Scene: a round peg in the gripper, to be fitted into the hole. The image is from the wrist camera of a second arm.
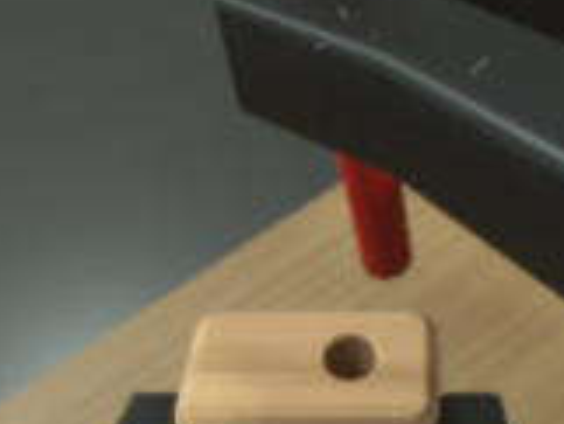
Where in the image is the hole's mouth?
(351, 356)
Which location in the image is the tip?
(386, 258)
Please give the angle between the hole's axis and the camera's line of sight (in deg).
38°
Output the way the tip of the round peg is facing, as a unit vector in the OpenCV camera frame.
[0.07, 0.72, 0.69]
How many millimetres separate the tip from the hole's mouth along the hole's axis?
12.1 mm
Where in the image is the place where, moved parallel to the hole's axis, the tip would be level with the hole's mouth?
(389, 324)
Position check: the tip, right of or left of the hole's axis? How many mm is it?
right, 5.0 mm
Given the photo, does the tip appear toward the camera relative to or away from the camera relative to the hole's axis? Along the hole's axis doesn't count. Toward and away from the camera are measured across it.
away
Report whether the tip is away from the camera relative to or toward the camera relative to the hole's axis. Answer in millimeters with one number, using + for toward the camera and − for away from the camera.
-4.4
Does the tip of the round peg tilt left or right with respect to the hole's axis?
right
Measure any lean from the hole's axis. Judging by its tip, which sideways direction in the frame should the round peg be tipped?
Left
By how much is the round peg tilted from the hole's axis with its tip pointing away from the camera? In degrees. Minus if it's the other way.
10
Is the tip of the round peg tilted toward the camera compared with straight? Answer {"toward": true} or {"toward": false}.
{"toward": false}
